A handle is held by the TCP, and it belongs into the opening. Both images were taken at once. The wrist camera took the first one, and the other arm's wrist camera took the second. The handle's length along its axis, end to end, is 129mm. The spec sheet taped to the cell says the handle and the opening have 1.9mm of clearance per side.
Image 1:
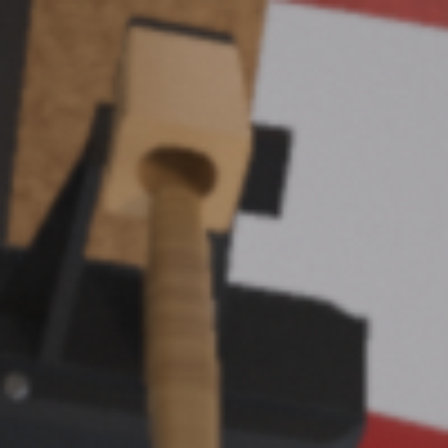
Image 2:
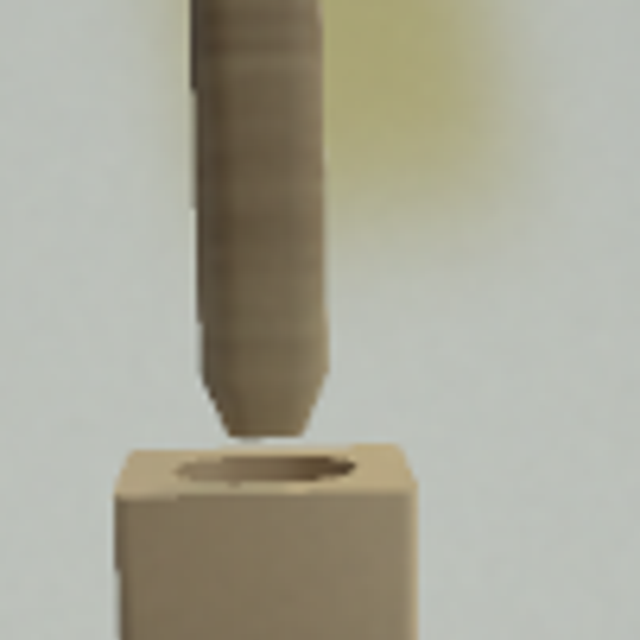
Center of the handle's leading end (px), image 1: (175, 195)
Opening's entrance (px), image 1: (177, 174)
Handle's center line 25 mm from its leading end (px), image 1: (178, 288)
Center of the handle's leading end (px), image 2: (265, 434)
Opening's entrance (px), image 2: (264, 468)
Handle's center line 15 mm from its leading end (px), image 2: (260, 199)
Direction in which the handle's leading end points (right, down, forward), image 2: [0.02, 0.98, 0.21]
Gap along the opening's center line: 2.7 mm
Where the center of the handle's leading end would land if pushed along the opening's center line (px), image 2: (266, 475)
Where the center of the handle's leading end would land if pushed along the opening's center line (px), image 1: (175, 187)
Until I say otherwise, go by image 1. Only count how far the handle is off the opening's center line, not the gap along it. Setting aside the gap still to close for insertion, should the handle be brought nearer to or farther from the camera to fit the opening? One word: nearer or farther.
nearer
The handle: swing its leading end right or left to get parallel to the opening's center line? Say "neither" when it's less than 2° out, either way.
neither
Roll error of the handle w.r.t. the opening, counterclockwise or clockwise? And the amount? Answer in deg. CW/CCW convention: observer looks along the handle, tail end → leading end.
4.4° counterclockwise
